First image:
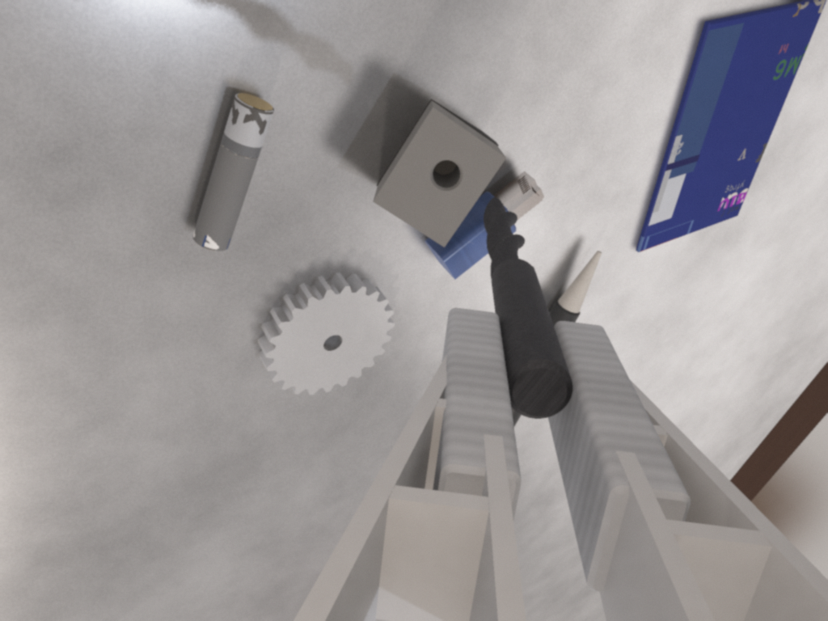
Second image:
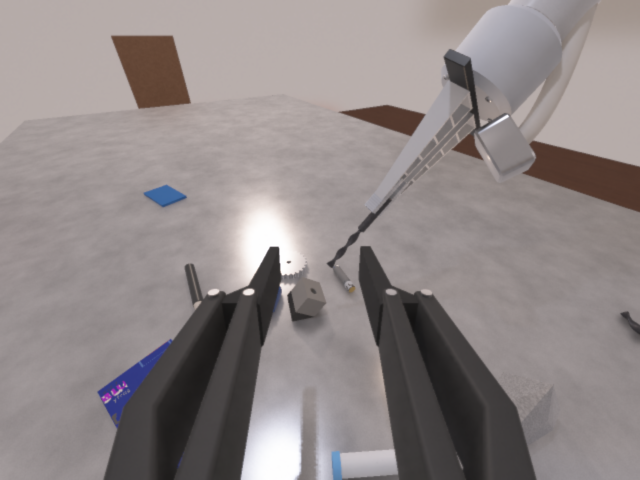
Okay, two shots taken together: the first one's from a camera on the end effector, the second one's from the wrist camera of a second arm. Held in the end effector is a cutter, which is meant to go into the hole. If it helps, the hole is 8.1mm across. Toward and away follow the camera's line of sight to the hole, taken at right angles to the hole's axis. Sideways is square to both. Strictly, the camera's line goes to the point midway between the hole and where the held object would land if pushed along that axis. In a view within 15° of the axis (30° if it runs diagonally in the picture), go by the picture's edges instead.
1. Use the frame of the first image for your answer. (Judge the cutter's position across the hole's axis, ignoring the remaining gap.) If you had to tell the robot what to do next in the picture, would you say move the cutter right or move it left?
I'd say move it left.
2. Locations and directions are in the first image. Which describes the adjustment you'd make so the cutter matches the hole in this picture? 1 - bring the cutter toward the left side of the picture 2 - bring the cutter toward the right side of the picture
1
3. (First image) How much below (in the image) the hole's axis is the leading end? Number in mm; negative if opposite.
1.4
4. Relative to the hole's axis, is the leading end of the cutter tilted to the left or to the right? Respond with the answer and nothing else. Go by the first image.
right
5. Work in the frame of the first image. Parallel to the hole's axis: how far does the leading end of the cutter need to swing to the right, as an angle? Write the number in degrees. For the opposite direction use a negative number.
-3
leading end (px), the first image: [498, 212]
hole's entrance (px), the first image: [446, 174]
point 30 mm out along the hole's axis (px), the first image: [450, 196]
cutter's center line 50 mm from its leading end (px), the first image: [514, 280]
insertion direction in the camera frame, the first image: [0.00, -0.37, 0.93]
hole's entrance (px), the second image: [313, 290]
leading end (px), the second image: [329, 265]
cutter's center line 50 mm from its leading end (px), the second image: [360, 229]
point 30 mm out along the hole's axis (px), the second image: [329, 272]
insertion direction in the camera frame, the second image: [-0.56, 0.73, 0.38]
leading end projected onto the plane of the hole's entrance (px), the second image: [307, 292]
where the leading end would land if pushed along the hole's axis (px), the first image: [483, 179]
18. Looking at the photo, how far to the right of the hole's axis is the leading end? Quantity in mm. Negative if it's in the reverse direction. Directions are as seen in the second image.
-4.6
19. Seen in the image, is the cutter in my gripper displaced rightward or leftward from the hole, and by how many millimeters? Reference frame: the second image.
Leftward, 4.6 mm
